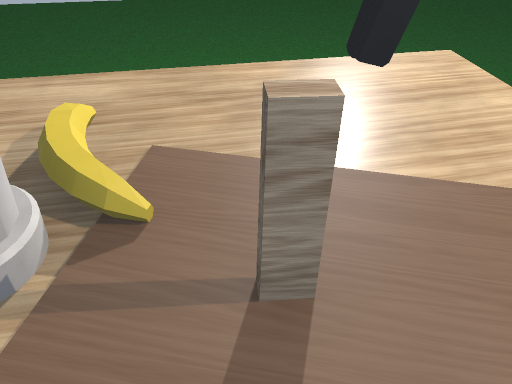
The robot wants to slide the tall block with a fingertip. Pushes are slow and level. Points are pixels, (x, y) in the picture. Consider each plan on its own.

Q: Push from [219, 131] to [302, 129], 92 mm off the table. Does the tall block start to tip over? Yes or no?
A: Yes

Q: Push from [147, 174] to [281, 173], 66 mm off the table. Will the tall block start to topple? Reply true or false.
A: true

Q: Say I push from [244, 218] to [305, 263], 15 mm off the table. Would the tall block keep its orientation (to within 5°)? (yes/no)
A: no
